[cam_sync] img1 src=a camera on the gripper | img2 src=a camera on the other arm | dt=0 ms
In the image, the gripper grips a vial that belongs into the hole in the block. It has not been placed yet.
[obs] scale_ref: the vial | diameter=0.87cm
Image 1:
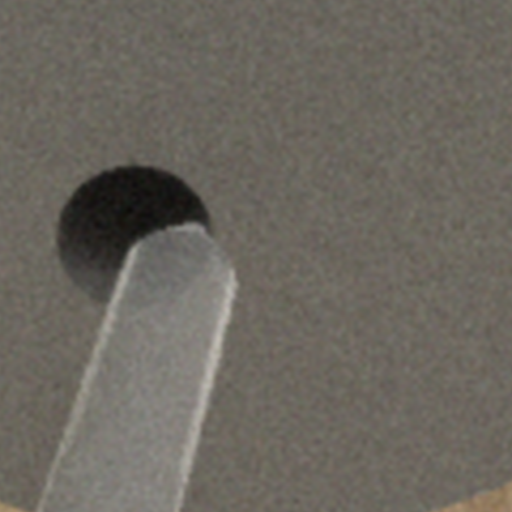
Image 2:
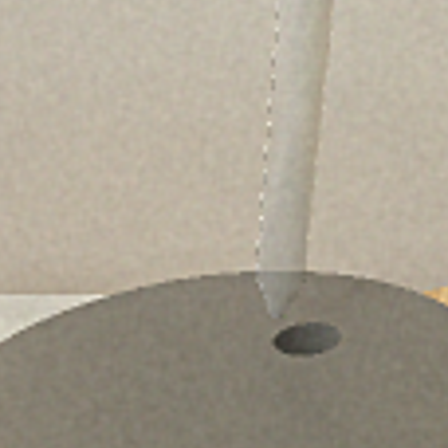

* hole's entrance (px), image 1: [134, 238]
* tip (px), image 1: [192, 235]
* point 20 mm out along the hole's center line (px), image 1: [142, 341]
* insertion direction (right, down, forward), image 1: [0.00, -0.37, 0.93]
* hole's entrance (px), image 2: [307, 338]
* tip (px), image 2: [276, 316]
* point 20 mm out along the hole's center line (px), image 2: [295, 237]
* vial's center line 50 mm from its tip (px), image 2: [303, 32]
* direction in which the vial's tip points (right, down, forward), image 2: [-0.15, 0.88, 0.46]
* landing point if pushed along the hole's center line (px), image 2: [280, 343]
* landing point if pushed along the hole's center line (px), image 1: [188, 209]
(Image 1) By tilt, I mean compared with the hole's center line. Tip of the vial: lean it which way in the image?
Left
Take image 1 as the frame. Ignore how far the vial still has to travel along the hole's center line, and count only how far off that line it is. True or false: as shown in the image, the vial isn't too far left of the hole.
True
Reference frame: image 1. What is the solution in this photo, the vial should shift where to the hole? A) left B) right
A
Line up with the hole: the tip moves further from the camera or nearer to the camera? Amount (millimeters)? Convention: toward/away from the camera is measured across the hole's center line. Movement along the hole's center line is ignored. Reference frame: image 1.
further, 2.0 mm
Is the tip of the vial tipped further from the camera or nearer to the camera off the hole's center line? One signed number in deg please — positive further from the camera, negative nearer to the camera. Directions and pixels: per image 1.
-3.3
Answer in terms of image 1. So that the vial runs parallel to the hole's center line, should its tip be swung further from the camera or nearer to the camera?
further
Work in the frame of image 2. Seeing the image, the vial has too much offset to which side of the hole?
The left
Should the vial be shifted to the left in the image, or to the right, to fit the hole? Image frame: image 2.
It should be shifted to the right.
